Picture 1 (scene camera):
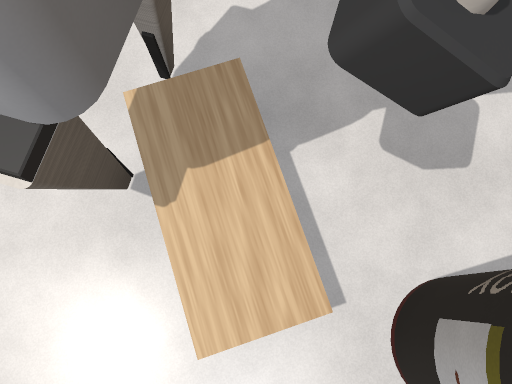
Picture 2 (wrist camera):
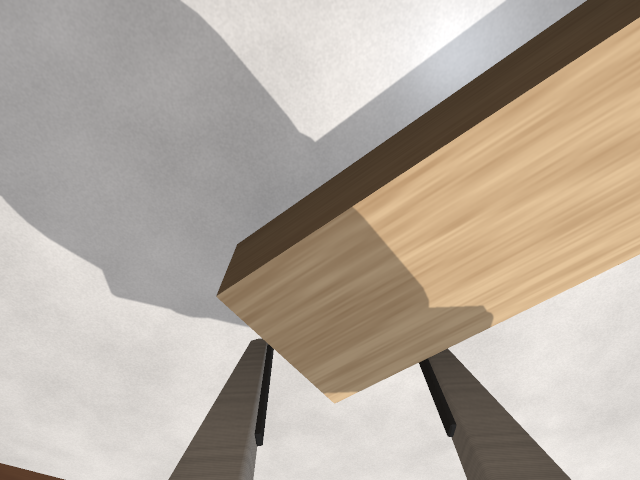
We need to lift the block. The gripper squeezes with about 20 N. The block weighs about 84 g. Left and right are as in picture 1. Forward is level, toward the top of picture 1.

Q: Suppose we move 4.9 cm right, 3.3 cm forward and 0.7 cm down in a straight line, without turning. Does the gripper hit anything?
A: Yes.
